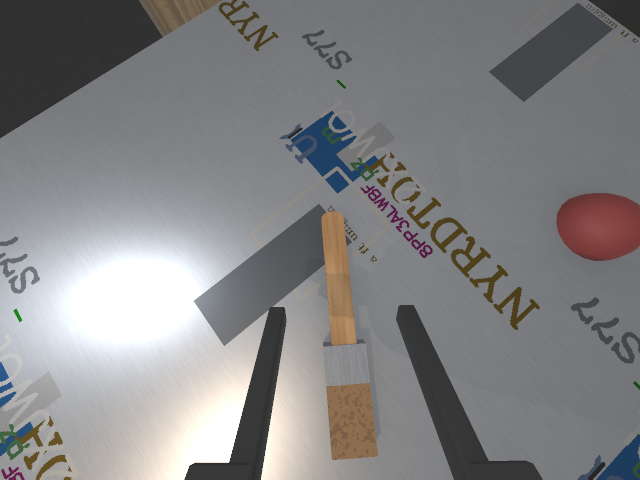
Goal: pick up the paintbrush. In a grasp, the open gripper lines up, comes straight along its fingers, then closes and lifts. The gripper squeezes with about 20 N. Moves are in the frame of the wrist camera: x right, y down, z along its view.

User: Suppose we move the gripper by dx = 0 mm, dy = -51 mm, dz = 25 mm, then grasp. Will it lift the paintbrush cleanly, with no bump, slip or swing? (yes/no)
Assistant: no

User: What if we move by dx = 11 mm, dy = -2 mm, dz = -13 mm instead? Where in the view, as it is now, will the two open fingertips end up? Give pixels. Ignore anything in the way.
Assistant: [301, 317] and [424, 315]
